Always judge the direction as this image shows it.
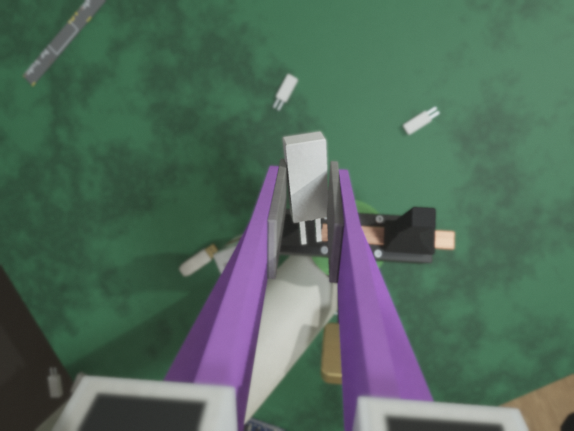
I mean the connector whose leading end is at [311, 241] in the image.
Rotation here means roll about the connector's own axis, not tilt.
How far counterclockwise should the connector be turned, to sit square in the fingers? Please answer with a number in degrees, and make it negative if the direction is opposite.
-13
